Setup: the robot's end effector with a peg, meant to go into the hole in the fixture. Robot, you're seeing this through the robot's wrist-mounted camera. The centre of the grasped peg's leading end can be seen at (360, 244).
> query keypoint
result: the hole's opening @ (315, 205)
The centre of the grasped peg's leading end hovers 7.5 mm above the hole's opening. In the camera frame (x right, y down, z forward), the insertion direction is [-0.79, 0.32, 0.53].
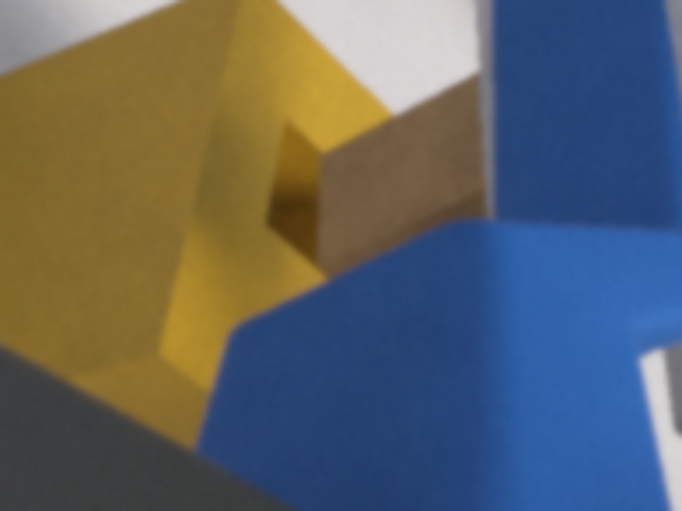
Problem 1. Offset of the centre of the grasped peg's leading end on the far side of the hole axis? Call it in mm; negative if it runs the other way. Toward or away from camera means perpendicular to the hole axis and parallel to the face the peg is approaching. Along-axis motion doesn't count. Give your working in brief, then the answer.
Tip at (360, 244), hole at (315, 205)
Gap along the axis ≈ 7.5 mm
Pushed straight in, it lands at (277, 270)
Its miss has a component of 55.6 px towards the camera
Scale that way ≈ 7.76 px/mm
Offset = 55.6 / 7.76 = 7.2 mm
Answer: -7.2

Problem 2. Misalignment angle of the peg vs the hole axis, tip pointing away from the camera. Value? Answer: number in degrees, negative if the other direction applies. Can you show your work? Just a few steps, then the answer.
Tip at (360, 244)
10 mm back along its center line: (474, 188)
If it were straight, that would be at (480, 206)
The difference has a component of 1.3 px away from the camera
At about 7.28 px/mm, that's 1.3 / 7.28 = 0.2 mm
Its tail end leans asin(0.2 / 10) = 1° that way, so its tip points towards the camera
Answer: -1

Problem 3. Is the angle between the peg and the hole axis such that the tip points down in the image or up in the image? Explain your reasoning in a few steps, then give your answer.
Tip at (360, 244)
10 mm back along its center line: (474, 188)
If it were straight, that would be at (480, 206)
The difference has a component of 19.9 px up in the image
At about 15.11 px/mm, that's 19.9 / 15.11 = 1.3 mm
Its tail end leans asin(1.3 / 10) = 7° that way, so its tip points down in the image
Answer: down
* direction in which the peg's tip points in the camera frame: [-0.75, 0.45, 0.49]
